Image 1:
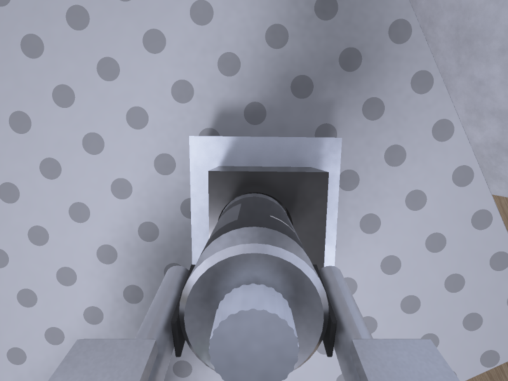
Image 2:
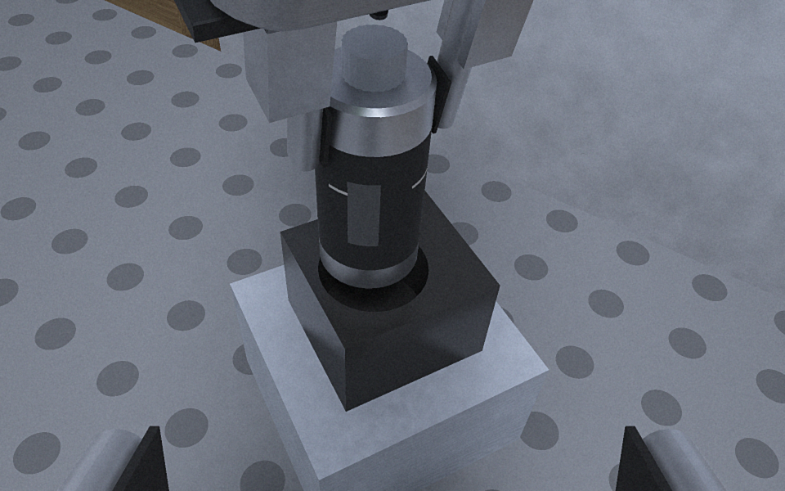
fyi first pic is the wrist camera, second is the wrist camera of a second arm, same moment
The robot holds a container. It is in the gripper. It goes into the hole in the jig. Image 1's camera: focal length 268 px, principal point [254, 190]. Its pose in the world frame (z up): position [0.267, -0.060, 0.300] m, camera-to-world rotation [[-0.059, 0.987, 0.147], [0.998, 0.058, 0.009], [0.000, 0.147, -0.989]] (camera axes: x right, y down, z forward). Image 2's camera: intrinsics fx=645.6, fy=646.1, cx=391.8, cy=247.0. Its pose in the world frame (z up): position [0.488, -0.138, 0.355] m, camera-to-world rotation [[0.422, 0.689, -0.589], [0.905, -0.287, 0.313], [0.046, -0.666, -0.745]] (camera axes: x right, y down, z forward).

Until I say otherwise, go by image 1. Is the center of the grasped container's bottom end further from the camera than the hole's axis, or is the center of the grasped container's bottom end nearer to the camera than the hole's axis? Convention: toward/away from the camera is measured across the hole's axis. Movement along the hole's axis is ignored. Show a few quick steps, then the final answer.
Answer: Image 1: leading end at [254, 227], hole at [255, 230]
Image 2: leading end at [368, 252], hole at [373, 267]
Let g be the gap along the axis, d the offset away from image 1's camera, and s the offset to the right in image 1
s ≈ -0.6 mm
In image 1 it looks -1.9 mm out along the axis: 0.29 g + 0.96 d + 0.01 s = -1.9
In image 2 it looks 6.3 mm out along the axis: 0.64 g - 0.67 d + 0.38 s = 6.3
Solving: g = 6.2 mm, d = -3.8 mm
Answer: Nearer
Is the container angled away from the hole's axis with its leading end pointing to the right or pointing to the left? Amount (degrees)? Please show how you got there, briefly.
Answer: Leading end at [254, 227]
50 mm back along its center line: [254, 259]
If it were straight, that would be at [254, 259]
The difference has a component of 0.1 px to the left
At about 2.26 px/mm, that's 0.1 / 2.26 = 0.0 mm
Its back end leans asin(0.0 / 50) = 0° that way
Answer: 0°
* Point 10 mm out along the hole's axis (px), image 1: [255, 235]
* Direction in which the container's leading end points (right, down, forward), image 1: [0.00, -0.15, 0.99]
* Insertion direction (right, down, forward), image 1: [0.00, -0.15, 0.99]
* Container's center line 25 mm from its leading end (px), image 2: [369, 213]
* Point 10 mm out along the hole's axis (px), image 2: [374, 252]
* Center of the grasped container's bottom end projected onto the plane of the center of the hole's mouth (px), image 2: [368, 261]
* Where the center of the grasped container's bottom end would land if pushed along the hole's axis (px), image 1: [254, 224]
